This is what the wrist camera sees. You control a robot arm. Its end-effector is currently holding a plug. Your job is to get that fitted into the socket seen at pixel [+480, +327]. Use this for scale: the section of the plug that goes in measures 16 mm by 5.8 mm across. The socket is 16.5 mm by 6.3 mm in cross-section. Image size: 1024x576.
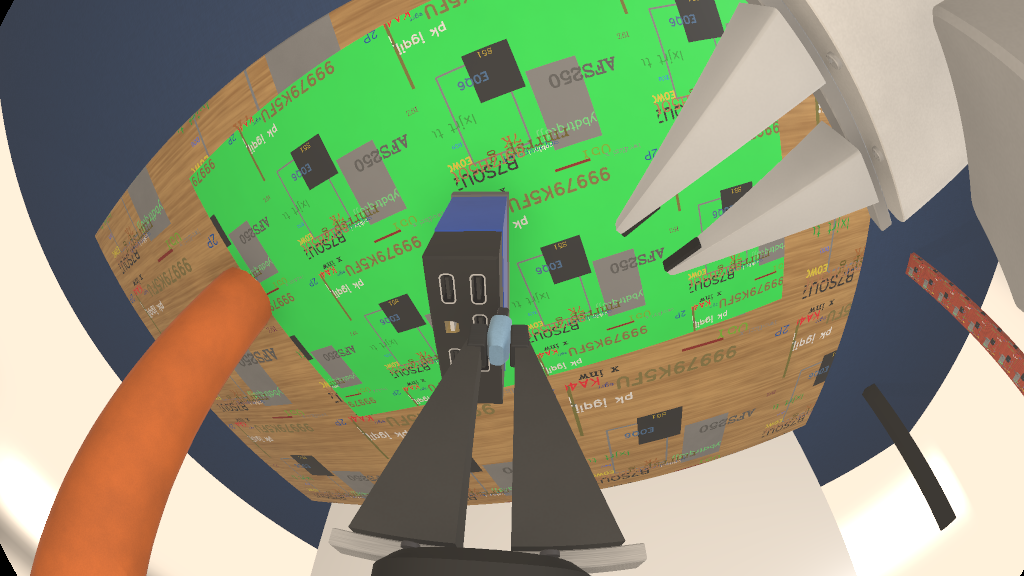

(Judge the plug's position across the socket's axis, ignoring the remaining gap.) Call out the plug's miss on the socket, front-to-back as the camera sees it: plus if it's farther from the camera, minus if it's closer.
-10 mm
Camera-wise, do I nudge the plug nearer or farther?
farther
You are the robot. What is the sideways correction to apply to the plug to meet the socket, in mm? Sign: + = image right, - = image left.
-12 mm
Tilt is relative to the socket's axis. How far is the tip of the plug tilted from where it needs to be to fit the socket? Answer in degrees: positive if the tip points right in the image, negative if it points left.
+5°
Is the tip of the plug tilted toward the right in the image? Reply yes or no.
yes
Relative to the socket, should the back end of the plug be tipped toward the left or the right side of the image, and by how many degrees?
Toward the right side, 5 degrees
